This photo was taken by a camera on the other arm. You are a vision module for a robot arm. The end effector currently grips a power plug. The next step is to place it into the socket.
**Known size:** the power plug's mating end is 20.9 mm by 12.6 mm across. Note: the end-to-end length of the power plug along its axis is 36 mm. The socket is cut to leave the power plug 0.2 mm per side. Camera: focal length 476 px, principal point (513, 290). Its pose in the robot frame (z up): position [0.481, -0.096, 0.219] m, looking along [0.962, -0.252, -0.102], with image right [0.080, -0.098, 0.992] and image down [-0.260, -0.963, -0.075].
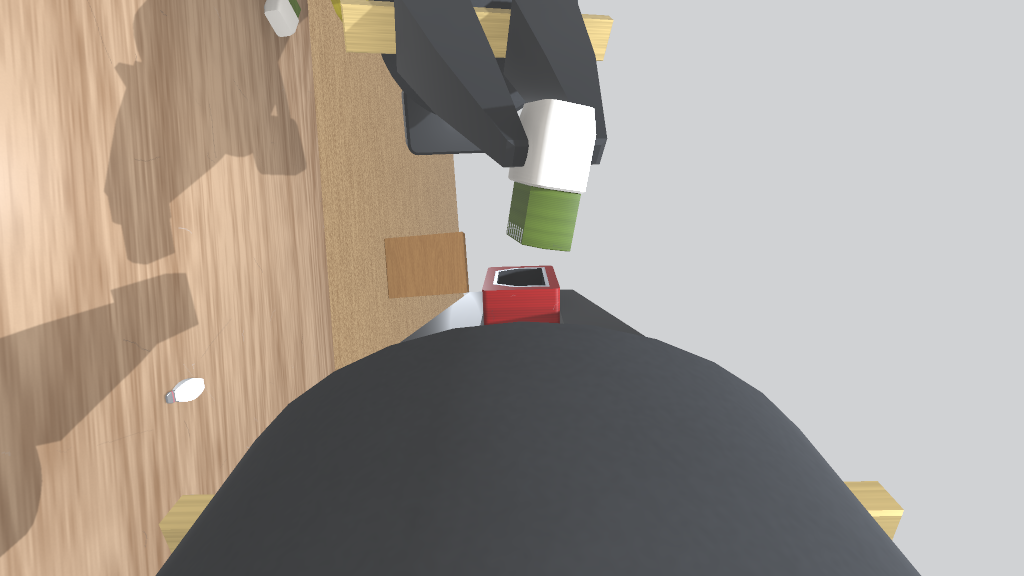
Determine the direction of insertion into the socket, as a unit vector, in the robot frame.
[0.00, -1.00, -0.07]

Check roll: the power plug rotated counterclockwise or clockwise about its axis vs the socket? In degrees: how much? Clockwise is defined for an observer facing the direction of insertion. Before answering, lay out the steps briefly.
Across its tip, its midline runs from (513, 239) to (555, 243)
Matched to the socket, that would run from (512, 238) to (556, 245)
So it's rolled about 17° counterclockwise
So: 17° counterclockwise

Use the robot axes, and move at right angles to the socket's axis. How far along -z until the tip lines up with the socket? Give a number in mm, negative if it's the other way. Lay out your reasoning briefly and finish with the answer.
Move right ≈ -4.2 mm, along [0.06, -0.07, 1.00]
Move farther from the camera ≈ -0.3 mm, along [1.00, 0.00, -0.06]
z: -4.2 × 1.0 + -0.3 × -0.06 = -4.2 mm
So: 4.2

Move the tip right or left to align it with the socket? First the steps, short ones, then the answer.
Tip at (534, 241), socket at (520, 276)
Gap along the axis ≈ 9.8 mm
Pushed straight in, it lands at (535, 276)
Its miss has a component of 14.7 px right
Scale that way ≈ 3.53 px/mm
Offset = 14.7 / 3.53 = 4.2 mm
So: Left

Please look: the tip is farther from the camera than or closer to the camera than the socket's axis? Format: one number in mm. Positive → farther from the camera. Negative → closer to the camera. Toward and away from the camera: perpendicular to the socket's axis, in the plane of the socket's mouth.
0.3

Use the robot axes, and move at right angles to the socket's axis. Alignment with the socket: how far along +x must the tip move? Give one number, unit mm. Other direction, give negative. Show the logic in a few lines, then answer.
Move right ≈ -4.2 mm, along [0.06, -0.07, 1.00]
Move farther from the camera ≈ -0.3 mm, along [1.00, 0.00, -0.06]
x: -4.2 × 0.06 + -0.3 × 1.0 = -0.6 mm
So: -0.6

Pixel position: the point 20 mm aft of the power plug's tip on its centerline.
(547, 168)

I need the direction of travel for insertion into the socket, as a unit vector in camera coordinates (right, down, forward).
[0.03, 0.97, 0.26]

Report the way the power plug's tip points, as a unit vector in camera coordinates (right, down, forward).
[-0.16, 0.95, 0.26]

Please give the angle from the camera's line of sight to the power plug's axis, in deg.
81

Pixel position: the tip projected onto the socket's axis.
(519, 242)

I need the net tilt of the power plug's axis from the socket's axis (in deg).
11
